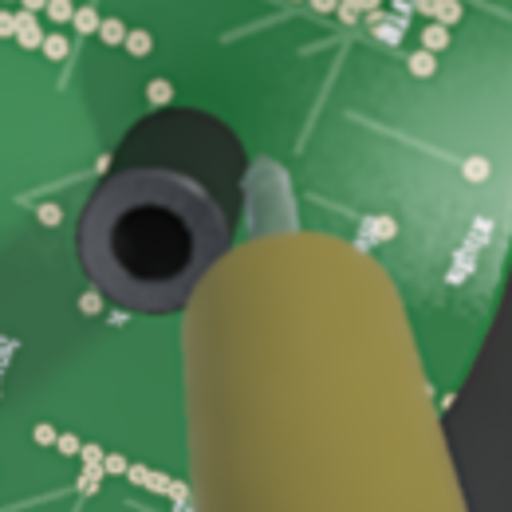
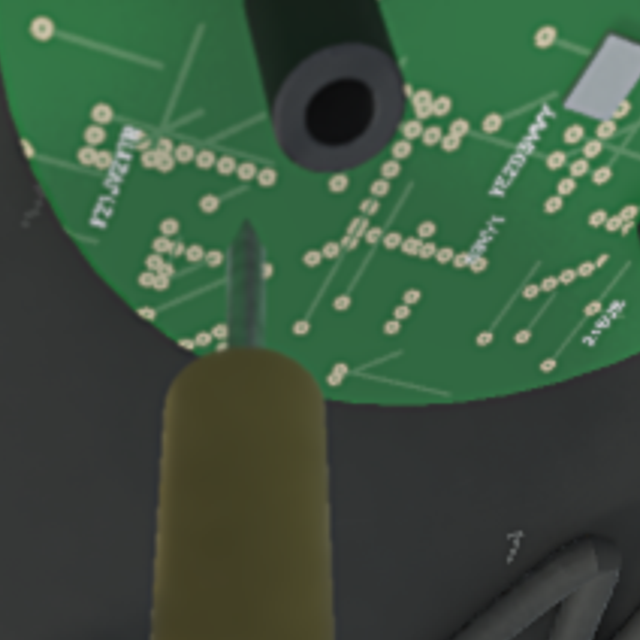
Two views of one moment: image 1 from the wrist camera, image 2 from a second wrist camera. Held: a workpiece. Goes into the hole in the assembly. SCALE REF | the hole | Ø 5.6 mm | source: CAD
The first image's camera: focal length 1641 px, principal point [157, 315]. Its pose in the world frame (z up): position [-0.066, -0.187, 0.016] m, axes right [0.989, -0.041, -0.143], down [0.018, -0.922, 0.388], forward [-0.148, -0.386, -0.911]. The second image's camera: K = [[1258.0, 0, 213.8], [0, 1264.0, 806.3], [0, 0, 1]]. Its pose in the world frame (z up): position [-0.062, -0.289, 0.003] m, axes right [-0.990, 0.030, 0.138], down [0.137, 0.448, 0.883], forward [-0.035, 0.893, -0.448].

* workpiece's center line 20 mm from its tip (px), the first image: [287, 302]
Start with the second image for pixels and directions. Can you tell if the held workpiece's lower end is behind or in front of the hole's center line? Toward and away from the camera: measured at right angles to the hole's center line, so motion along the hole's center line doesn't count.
behind
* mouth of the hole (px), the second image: [340, 115]
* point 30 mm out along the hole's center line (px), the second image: [422, 402]
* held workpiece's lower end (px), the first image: [261, 156]
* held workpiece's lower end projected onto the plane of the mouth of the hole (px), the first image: [263, 147]
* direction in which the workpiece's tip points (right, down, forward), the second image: [0.02, -0.84, 0.54]
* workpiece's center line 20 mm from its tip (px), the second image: [245, 384]
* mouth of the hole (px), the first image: [151, 245]
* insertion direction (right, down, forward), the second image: [-0.14, -0.88, 0.45]
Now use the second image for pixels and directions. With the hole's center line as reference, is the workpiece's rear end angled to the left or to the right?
left
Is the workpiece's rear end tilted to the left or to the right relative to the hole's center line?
left
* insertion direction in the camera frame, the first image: [0.14, -0.39, 0.91]
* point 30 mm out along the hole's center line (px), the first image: [64, 450]
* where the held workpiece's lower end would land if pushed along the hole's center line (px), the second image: [243, 204]
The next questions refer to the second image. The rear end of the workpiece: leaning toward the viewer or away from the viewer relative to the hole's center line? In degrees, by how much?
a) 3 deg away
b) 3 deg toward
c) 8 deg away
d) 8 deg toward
d
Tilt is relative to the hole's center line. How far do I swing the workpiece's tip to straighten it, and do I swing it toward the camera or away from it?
8°, toward the camera
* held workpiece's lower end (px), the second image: [246, 220]
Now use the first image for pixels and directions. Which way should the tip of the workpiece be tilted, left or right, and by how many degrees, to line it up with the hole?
Right, 10 degrees
